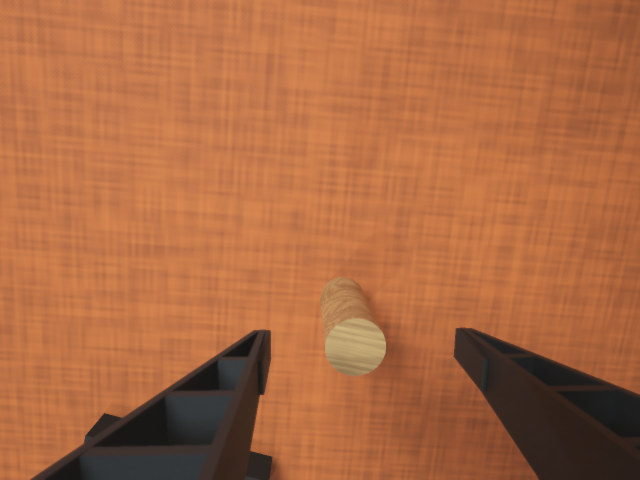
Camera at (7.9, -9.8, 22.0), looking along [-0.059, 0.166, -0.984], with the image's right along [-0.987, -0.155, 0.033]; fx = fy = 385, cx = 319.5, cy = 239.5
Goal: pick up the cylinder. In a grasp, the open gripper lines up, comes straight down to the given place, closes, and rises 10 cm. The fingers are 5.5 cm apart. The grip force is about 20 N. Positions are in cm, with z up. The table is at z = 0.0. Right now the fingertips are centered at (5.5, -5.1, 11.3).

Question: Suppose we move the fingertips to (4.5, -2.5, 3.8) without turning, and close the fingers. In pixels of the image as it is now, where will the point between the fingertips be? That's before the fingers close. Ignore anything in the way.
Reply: (353, 329)

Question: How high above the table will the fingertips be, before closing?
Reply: 3.8 cm

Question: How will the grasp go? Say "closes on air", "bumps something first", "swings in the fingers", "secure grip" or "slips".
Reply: secure grip
